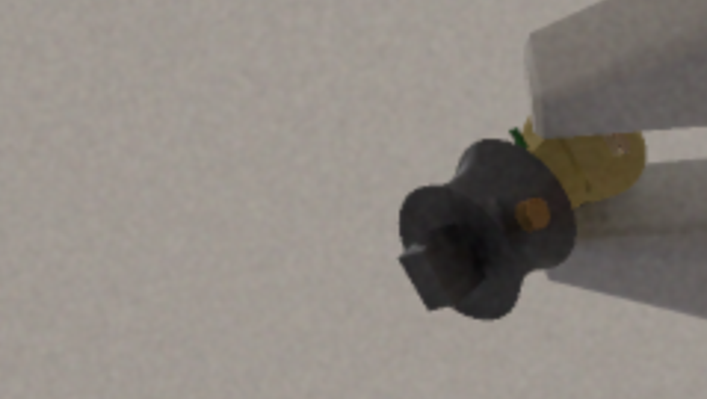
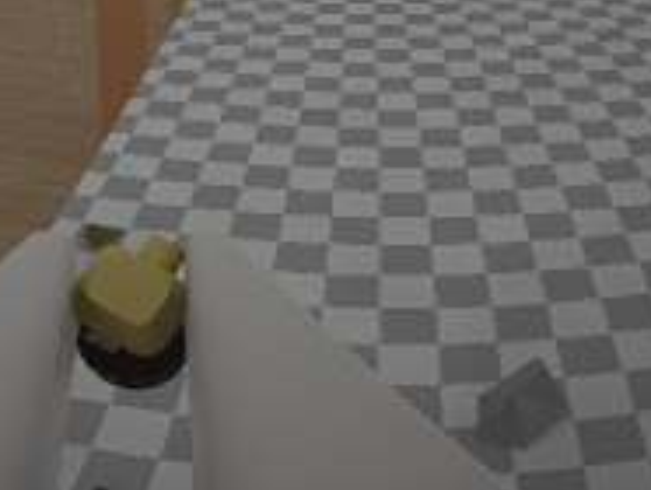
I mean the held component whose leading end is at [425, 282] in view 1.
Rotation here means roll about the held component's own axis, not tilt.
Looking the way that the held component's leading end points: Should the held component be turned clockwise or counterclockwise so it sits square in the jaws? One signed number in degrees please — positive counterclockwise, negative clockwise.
+32
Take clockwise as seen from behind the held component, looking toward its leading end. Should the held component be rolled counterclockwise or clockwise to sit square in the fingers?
counterclockwise
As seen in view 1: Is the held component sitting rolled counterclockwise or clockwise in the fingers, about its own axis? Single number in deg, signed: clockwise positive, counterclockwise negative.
-32
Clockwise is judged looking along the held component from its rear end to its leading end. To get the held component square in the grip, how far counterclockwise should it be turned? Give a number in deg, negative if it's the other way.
+32
